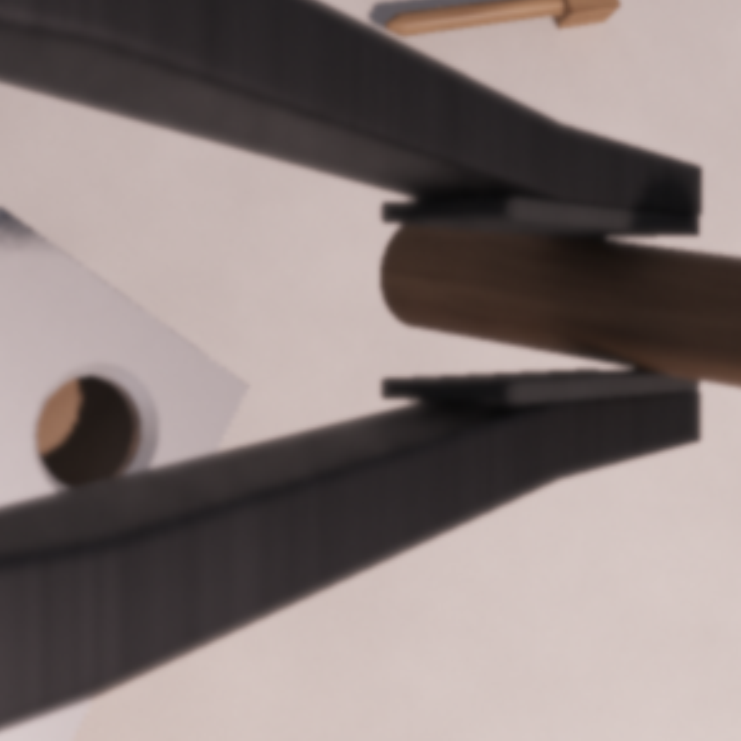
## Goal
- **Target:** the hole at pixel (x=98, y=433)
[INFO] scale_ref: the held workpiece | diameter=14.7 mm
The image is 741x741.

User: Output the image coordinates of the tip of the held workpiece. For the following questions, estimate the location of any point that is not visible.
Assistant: [423, 271]
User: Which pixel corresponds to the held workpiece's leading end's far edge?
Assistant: [465, 275]
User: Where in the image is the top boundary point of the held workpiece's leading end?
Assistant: [430, 215]
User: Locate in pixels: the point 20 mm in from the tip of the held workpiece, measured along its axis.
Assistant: [539, 290]
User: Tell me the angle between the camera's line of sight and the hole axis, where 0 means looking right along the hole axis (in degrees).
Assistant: 36 degrees
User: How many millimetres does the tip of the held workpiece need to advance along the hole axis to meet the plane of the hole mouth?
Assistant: 45 mm
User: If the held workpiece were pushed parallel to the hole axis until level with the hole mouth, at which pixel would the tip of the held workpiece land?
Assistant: [184, 274]
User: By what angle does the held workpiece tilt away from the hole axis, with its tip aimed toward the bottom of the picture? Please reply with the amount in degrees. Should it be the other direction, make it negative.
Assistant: -7
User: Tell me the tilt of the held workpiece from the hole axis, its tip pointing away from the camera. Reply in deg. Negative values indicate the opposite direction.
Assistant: 3
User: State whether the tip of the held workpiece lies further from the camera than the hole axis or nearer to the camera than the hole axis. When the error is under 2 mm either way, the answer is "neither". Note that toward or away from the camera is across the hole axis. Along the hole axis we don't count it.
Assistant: Further
